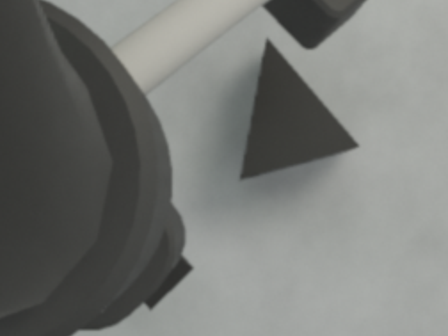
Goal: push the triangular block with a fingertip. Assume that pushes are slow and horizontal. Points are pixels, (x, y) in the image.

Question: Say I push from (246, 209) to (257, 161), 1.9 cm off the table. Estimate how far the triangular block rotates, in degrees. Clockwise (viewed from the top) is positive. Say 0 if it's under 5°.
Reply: 28
